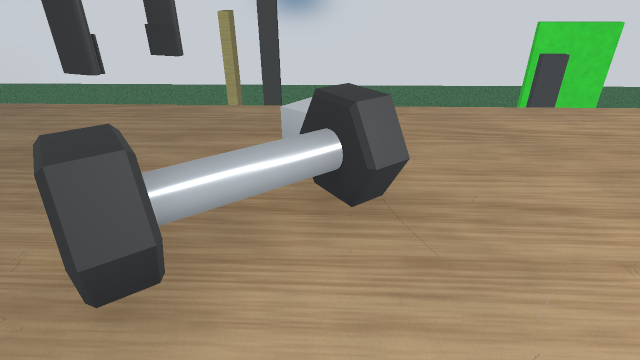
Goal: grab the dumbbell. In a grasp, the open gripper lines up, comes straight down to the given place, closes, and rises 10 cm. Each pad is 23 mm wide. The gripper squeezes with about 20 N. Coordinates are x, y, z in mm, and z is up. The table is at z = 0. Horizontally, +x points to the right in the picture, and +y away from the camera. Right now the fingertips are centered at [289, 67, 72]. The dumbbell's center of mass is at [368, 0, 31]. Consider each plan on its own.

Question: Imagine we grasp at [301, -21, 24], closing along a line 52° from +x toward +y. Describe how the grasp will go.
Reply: It swings in the fingers, since they grip too far from its center of mass.

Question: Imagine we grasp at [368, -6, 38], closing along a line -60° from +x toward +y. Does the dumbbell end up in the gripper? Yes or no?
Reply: No

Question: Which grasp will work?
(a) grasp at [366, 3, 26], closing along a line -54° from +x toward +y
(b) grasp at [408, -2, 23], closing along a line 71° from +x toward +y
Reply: (a)
